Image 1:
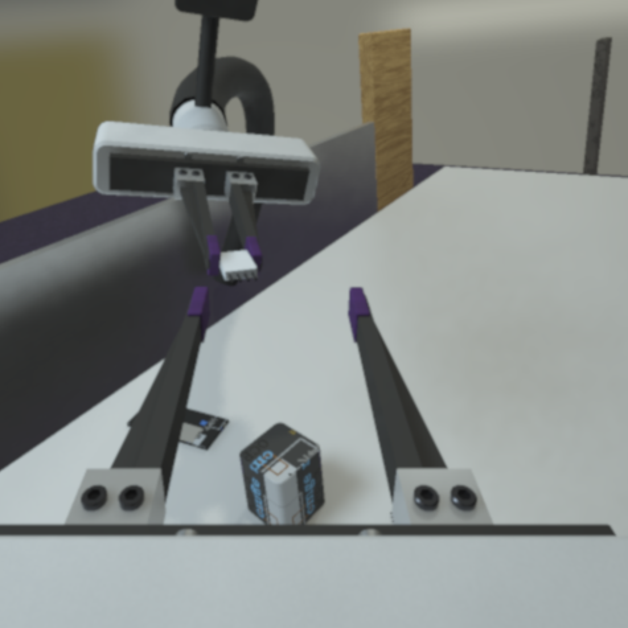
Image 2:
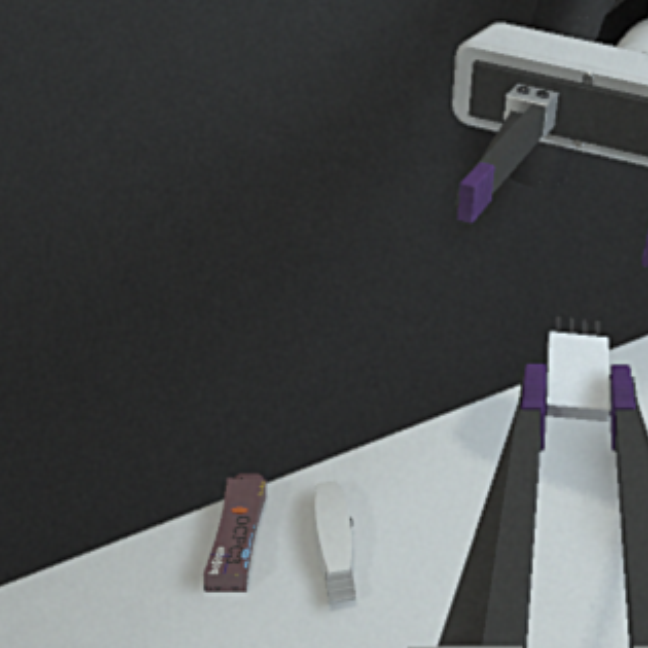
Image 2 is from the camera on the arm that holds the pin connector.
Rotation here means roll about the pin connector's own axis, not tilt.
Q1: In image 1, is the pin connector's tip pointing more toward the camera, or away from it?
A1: Toward
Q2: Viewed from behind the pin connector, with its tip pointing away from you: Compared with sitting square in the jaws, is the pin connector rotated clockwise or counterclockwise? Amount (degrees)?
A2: Clockwise, 7.8°
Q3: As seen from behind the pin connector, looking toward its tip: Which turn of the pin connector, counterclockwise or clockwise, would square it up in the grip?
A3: Counterclockwise
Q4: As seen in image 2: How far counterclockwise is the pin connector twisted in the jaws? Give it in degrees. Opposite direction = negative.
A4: -7.8
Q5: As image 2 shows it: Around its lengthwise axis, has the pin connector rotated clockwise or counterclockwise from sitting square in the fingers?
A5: Clockwise
